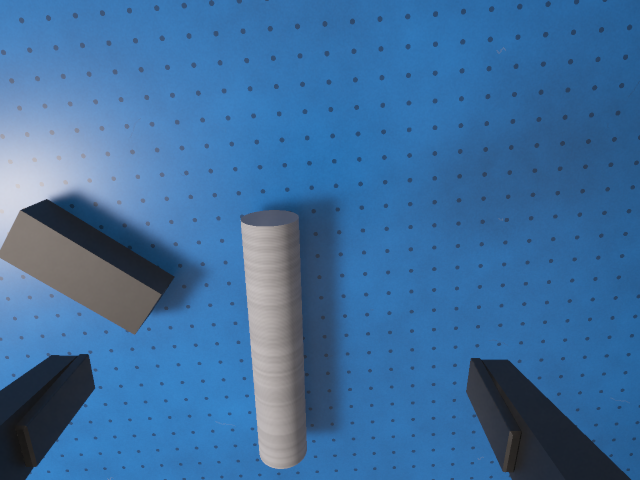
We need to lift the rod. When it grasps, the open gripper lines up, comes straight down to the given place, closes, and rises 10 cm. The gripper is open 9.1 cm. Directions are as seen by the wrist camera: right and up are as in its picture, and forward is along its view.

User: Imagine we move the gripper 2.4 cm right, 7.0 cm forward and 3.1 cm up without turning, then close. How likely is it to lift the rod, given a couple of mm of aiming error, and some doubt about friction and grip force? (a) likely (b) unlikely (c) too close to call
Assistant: b

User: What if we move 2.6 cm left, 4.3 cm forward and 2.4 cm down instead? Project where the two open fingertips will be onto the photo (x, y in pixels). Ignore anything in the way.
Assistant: (81, 404) and (349, 407)

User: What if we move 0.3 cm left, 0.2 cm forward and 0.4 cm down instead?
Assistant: (84, 386) and (453, 390)

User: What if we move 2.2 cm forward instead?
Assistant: (131, 348) and (442, 351)

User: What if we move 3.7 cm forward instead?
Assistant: (150, 337) and (430, 340)

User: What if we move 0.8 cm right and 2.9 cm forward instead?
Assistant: (166, 343) and (461, 346)

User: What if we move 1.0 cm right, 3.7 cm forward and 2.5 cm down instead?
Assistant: (179, 415) and (459, 418)

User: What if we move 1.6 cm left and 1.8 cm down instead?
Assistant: (28, 446) and (402, 450)

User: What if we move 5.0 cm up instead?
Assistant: (93, 163) and (467, 166)
